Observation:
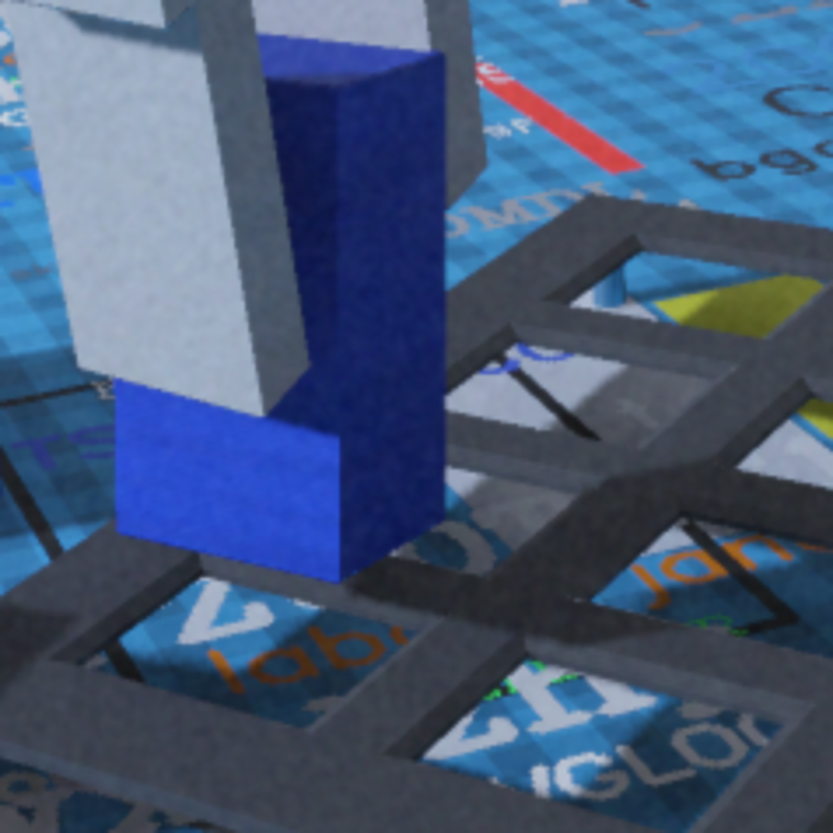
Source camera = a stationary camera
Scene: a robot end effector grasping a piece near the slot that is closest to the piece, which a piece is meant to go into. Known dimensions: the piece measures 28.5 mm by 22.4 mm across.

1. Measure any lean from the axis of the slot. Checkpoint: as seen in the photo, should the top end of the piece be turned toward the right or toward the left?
left
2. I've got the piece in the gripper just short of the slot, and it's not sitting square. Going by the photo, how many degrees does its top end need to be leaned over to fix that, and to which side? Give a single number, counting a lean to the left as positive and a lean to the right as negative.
4°
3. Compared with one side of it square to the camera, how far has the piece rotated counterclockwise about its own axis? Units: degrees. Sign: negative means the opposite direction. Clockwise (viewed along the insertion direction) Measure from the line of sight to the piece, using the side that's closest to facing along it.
-33
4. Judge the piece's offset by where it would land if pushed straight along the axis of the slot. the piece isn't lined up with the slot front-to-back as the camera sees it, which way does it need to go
forward, toward the camera
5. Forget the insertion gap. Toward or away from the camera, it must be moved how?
Toward the camera
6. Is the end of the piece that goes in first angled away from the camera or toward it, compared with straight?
toward
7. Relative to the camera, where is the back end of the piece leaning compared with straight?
Away from the camera
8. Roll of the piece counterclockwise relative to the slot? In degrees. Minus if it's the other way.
1
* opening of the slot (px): (250, 636)
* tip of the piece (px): (282, 528)
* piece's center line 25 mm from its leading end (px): (280, 305)
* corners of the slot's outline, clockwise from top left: (72, 655), (201, 560), (426, 617), (304, 720)
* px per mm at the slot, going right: 9.2
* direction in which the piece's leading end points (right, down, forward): [0.01, 0.99, 0.13]
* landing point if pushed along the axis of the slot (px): (289, 611)
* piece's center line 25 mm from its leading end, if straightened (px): (264, 315)
